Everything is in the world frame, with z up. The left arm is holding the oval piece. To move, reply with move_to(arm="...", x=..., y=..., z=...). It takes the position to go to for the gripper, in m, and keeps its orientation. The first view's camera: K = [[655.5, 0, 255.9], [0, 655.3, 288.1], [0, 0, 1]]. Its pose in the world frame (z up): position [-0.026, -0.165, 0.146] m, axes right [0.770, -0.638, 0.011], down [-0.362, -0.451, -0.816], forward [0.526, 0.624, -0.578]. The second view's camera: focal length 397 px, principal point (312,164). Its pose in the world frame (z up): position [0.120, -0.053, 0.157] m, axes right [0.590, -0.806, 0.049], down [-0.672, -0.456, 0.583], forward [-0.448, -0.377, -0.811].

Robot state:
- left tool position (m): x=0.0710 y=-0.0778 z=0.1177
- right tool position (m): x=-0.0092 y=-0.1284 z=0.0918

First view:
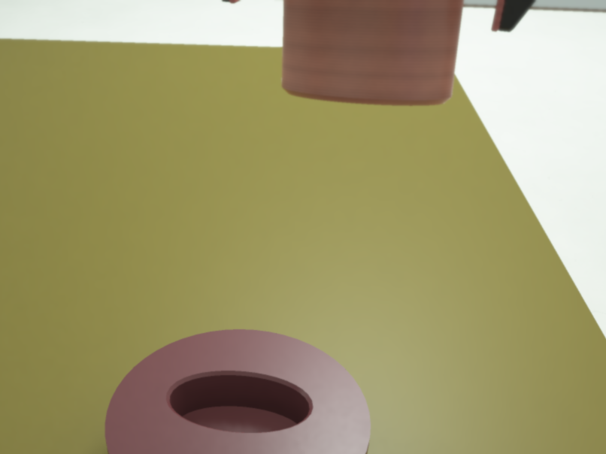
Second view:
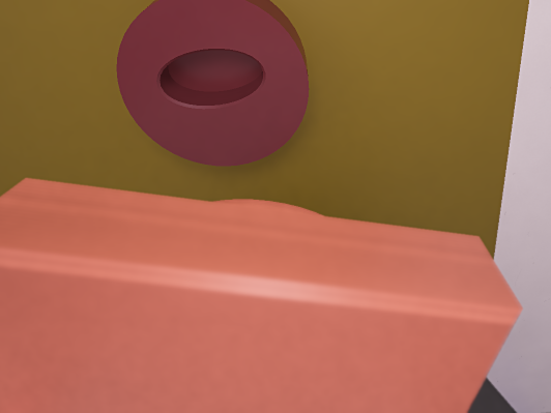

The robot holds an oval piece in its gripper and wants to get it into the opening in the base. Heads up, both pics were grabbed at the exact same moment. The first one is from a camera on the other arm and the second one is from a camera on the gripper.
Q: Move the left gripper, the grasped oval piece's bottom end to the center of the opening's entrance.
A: move_to(arm="left", x=0.0526, y=-0.0610, z=0.0330)
